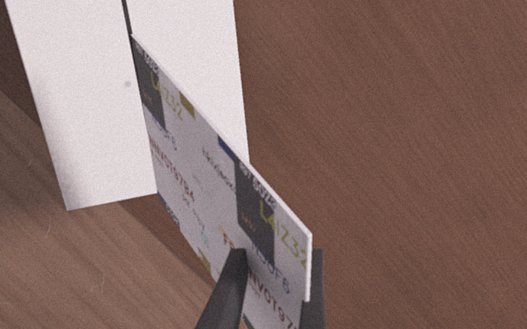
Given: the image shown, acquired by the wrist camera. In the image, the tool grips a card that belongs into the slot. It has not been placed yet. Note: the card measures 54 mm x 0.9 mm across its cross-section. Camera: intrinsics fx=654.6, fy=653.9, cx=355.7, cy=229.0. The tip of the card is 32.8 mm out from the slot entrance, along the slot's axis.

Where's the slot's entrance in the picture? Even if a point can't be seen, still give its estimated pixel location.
(139, 82)

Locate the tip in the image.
(147, 123)

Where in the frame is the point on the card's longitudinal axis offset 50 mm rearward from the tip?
(227, 228)

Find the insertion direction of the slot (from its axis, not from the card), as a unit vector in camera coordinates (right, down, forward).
[-0.39, -0.52, 0.76]

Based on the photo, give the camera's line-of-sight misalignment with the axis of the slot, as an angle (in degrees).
21.2 degrees

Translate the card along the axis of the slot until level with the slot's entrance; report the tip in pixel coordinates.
(131, 82)

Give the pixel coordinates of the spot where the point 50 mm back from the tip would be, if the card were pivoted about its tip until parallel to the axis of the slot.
(180, 213)

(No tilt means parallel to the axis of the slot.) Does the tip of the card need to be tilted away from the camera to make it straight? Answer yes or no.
yes

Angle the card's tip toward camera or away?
away

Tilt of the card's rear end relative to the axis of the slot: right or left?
right

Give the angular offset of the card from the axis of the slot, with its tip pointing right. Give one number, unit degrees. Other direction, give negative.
-10.0
